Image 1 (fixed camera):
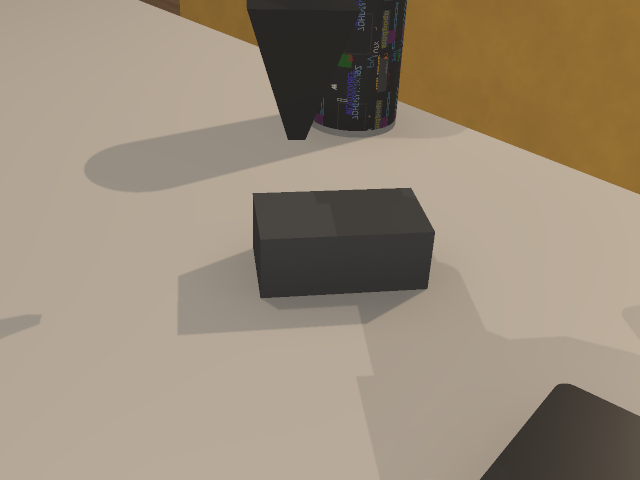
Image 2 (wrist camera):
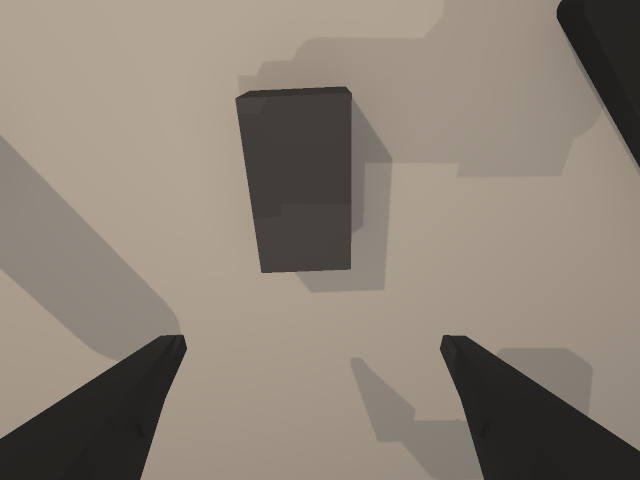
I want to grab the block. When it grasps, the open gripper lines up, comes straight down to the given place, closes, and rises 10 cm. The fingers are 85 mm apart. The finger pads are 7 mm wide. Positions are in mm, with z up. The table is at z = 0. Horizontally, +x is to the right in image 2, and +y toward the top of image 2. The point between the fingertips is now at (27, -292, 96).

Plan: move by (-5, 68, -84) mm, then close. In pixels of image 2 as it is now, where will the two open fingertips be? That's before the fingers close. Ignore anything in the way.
(208, 94) and (394, 96)

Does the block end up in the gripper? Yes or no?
Yes
